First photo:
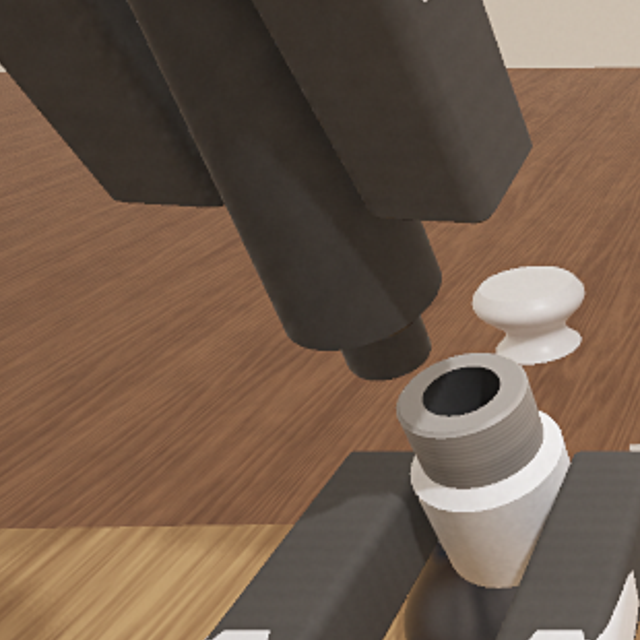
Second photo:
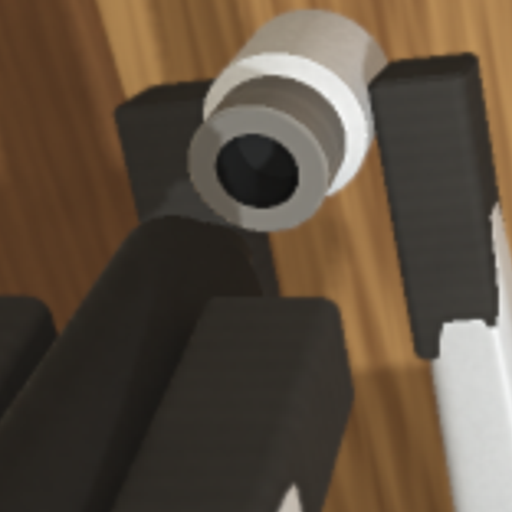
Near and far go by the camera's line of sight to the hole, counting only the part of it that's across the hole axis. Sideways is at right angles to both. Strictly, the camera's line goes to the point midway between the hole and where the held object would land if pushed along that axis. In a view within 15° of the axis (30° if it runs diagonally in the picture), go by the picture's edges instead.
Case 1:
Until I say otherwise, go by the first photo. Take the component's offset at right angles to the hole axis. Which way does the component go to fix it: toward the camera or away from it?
Away from the camera, 2 mm.
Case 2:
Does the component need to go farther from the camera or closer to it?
Farther from the camera, by 2 mm.
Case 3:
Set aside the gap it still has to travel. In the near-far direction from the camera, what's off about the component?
It's too near the camera.
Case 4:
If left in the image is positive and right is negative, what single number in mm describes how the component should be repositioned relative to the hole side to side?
-4 mm
